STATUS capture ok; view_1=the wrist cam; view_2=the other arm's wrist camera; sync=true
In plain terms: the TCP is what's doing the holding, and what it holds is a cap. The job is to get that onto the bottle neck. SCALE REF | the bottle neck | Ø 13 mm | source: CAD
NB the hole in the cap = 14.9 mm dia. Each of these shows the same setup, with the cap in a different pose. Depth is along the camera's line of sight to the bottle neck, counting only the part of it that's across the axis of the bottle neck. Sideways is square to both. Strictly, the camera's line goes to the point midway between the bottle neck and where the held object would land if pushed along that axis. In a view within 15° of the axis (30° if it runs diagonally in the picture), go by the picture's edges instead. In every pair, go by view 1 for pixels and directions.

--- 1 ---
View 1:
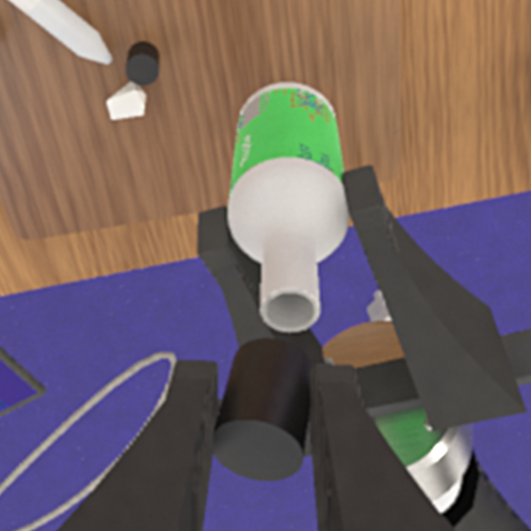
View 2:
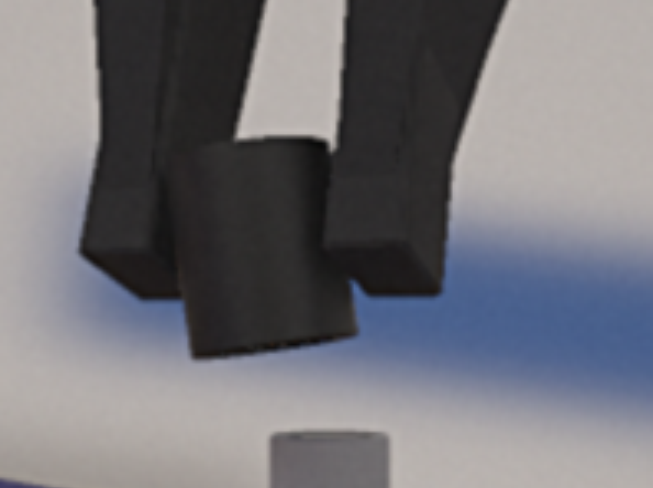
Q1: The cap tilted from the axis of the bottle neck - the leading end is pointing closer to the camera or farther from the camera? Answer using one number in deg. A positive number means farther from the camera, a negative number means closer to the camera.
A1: 0
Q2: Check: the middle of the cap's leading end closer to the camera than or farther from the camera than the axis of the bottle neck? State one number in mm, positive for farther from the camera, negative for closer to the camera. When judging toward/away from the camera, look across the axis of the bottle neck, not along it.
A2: 7
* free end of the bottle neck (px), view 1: (290, 311)
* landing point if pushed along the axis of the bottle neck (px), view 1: (274, 335)
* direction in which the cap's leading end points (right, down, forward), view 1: [0.17, -0.50, 0.85]

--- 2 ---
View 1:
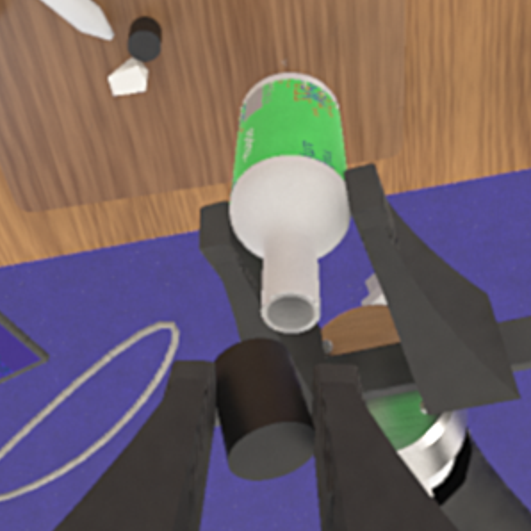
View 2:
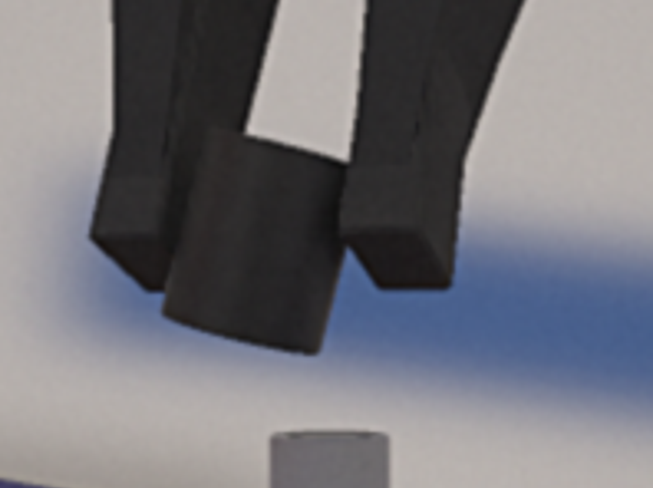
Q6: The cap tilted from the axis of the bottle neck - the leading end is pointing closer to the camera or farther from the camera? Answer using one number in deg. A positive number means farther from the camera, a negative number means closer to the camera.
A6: 0
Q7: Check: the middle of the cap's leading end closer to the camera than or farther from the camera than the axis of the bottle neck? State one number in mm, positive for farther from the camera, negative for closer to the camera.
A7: 5
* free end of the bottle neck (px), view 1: (290, 313)
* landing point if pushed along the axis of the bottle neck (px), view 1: (252, 327)
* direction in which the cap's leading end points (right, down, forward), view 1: [-0.24, -0.54, 0.81]

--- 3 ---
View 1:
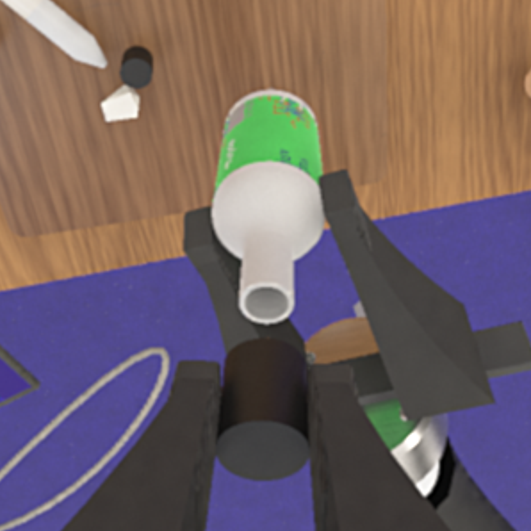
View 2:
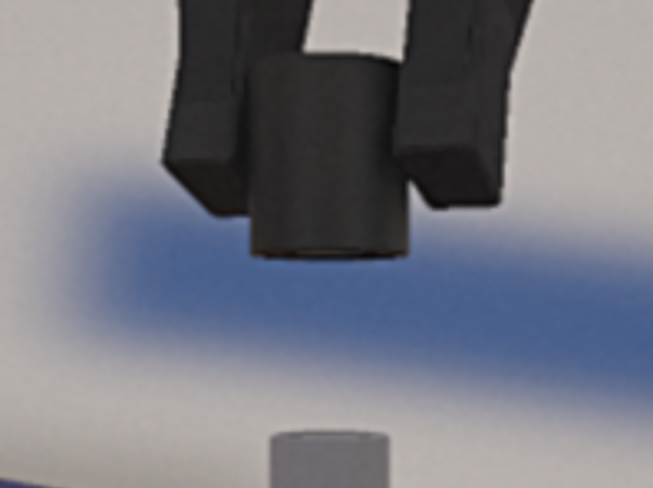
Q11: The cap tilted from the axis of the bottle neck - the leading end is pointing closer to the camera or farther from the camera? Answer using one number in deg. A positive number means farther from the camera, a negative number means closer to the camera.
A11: 0
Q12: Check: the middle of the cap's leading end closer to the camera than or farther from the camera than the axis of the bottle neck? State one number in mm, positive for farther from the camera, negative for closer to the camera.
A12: 0
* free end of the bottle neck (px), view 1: (266, 303)
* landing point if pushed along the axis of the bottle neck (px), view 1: (266, 303)
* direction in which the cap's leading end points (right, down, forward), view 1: [0.02, -0.51, 0.86]

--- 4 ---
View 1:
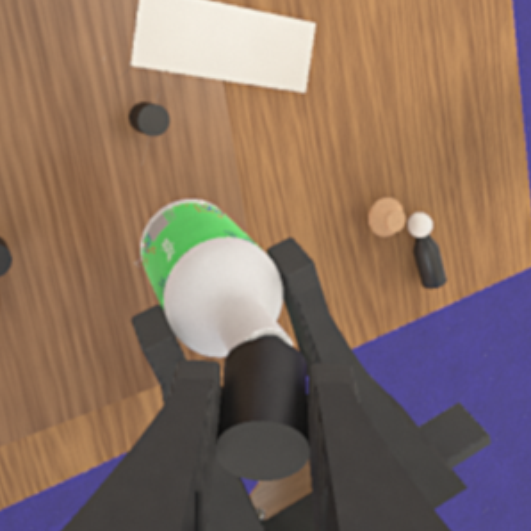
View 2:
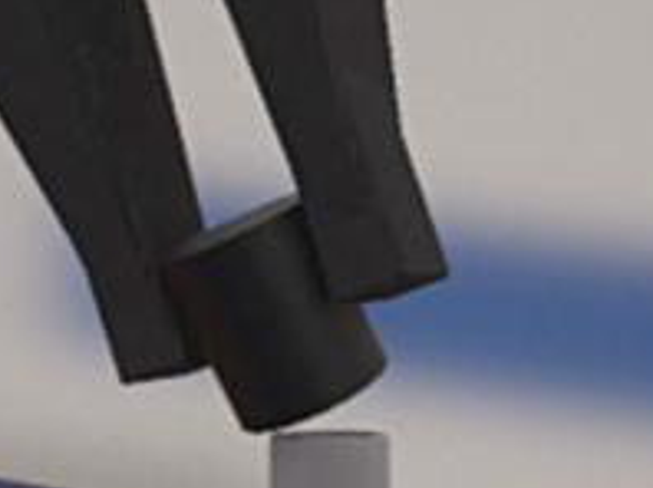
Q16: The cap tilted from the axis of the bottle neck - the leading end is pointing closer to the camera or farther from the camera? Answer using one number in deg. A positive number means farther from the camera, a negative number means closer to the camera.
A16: -9
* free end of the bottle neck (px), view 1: (266, 356)
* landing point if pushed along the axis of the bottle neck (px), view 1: (258, 358)
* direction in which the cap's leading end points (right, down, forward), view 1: [0.02, -0.51, 0.86]

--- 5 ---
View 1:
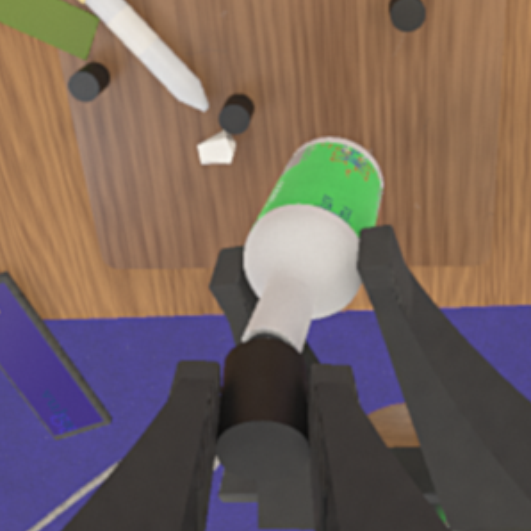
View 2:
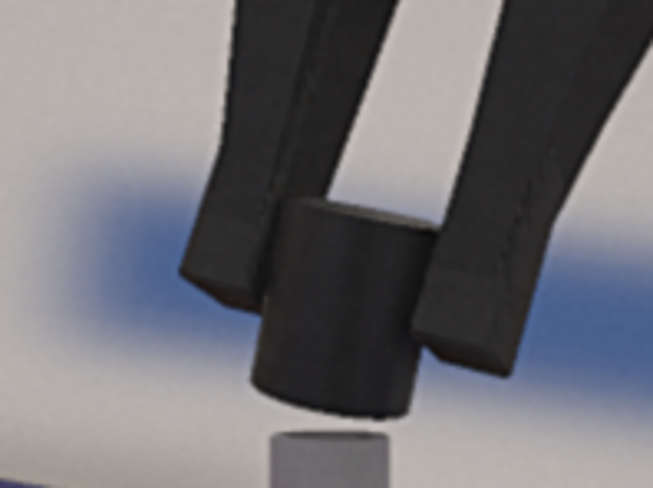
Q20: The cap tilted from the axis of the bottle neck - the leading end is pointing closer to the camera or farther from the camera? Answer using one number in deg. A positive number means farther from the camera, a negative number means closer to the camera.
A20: -2
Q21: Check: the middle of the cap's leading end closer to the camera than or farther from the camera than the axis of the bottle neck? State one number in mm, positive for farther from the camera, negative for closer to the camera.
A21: 0
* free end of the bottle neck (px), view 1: (269, 352)
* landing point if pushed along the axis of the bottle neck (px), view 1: (269, 354)
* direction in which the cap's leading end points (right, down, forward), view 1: [0.02, -0.51, 0.86]
